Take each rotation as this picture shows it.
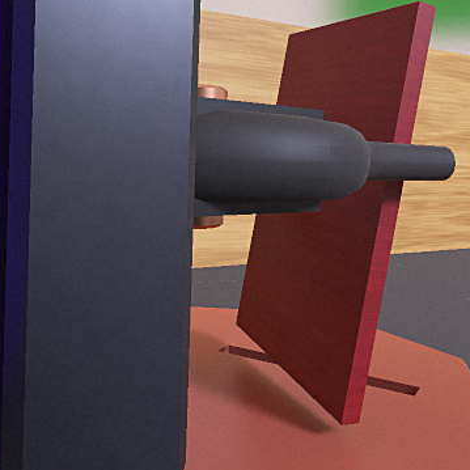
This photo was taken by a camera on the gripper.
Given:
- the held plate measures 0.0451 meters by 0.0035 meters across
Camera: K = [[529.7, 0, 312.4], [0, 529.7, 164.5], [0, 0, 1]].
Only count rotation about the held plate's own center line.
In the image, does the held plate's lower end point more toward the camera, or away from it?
Away
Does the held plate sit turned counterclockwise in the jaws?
No
